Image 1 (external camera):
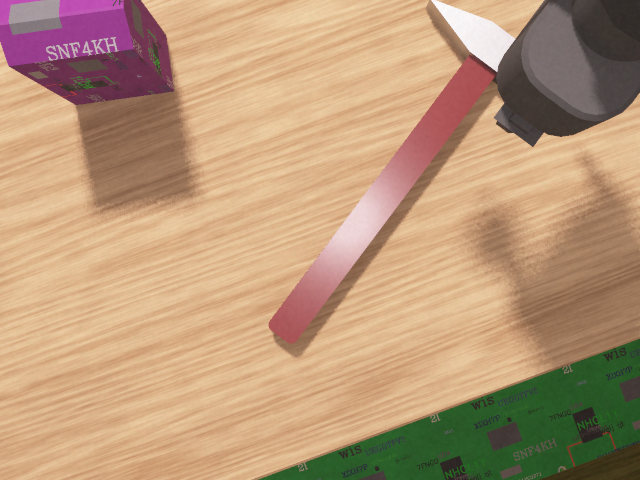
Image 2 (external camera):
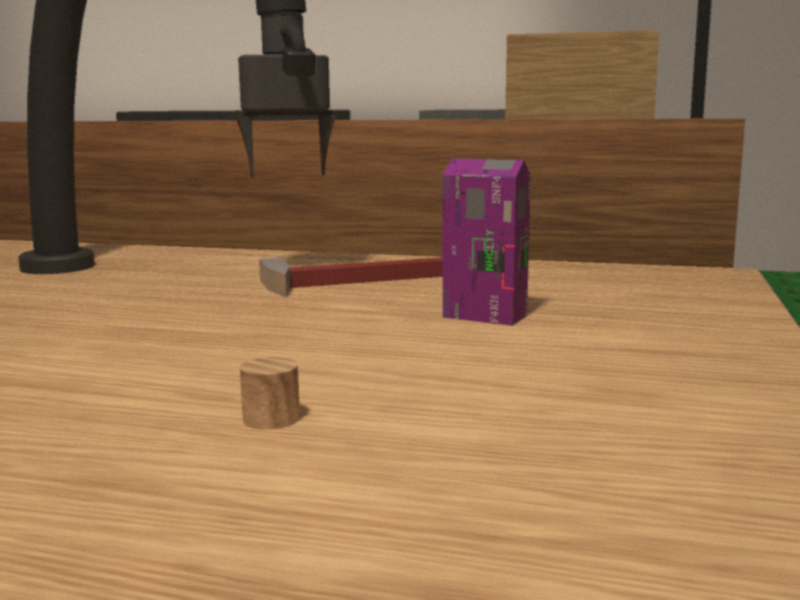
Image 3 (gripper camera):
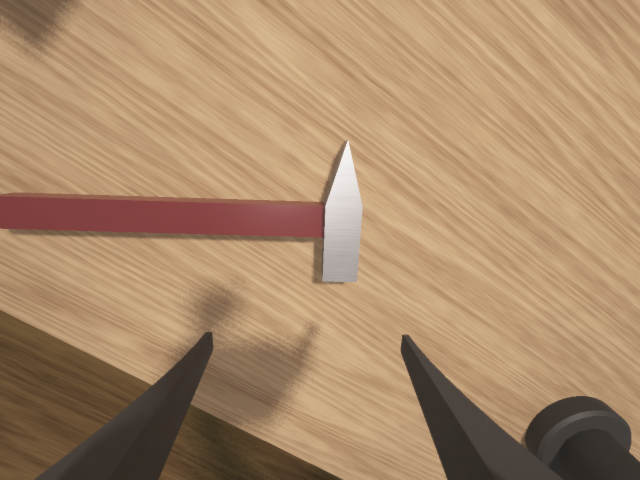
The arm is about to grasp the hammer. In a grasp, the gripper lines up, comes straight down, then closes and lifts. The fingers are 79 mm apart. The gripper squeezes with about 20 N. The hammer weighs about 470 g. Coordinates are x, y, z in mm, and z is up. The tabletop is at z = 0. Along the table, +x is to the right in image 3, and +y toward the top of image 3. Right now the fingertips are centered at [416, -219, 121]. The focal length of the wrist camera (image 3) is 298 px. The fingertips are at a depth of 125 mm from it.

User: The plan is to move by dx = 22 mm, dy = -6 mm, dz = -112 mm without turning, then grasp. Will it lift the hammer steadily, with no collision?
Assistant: Yes

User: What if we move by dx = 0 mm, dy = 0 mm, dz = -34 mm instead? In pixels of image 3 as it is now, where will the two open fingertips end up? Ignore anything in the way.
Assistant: [233, 301] and [383, 303]

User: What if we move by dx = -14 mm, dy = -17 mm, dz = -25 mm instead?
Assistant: [203, 339] and [357, 341]

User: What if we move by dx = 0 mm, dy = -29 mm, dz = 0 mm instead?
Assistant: [219, 396] and [396, 397]

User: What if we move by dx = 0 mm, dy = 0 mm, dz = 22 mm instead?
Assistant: [191, 379] and [419, 381]

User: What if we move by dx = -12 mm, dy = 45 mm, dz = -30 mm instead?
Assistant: [198, 219] and [365, 223]

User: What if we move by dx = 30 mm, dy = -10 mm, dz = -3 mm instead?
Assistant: [287, 355] and [465, 357]

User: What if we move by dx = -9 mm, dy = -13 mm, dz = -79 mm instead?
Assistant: [238, 287] and [353, 289]

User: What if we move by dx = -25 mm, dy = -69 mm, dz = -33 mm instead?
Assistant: [200, 408] and [335, 409]
